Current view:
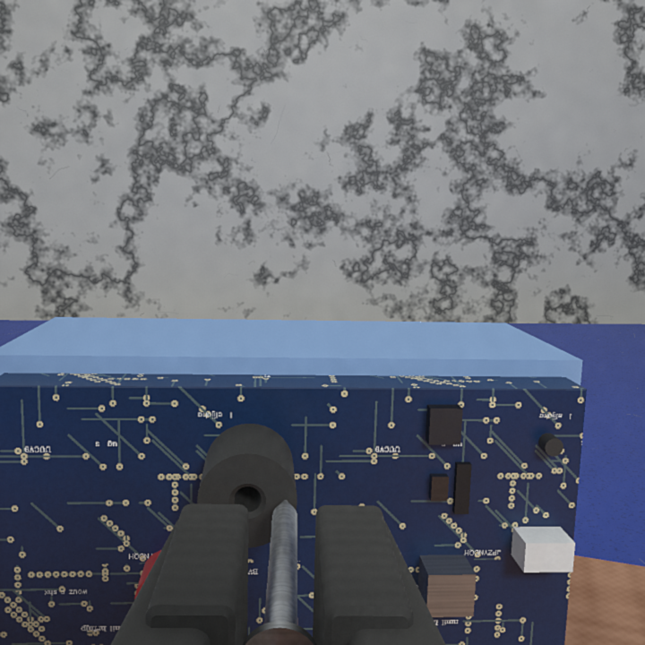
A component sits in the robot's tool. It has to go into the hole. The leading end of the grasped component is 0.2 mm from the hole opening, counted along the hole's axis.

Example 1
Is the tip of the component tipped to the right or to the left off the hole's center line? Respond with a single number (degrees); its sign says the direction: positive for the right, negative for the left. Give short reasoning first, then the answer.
Tip at (285, 501)
30 mm back along its center line: (280, 622)
If it were straight, that would be at (295, 629)
The difference has a component of 14.3 px to the left
At about 10.24 px/mm, that's 14.3 / 10.24 = 1.4 mm
Its tail end leans asin(1.4 / 30) = 3° that way, so its tip points to the right
Final answer: 3

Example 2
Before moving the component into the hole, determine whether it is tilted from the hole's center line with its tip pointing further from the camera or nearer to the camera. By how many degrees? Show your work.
Tip at (285, 501)
30 mm back along its center line: (280, 622)
If it were straight, that would be at (295, 629)
The difference has a component of 7.6 px nearer to the camera
At about 9.42 px/mm, that's 7.6 / 9.42 = 0.8 mm
Its tail end leans asin(0.8 / 30) = 2° that way, so its tip points further from the camera
Final answer: 2° further
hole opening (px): (247, 501)
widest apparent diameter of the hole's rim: 28 px
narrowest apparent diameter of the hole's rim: 26 px
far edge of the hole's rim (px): (247, 514)
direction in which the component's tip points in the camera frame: [-0.02, -0.12, 0.99]
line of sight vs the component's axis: 22°
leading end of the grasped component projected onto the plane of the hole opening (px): (285, 500)
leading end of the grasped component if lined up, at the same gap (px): (247, 501)
